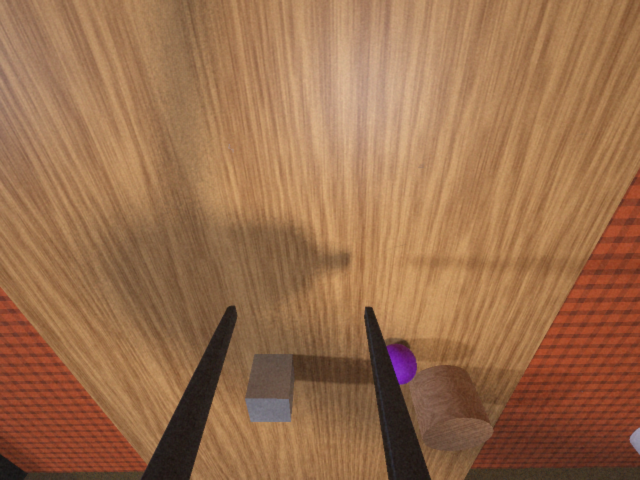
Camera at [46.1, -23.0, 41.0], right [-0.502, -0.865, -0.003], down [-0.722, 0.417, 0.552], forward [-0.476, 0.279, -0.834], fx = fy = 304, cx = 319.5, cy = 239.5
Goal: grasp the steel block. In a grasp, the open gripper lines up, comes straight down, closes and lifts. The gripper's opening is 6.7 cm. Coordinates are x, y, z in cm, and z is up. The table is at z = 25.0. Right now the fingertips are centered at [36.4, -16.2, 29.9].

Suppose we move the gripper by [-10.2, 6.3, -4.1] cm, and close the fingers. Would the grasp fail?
Yes
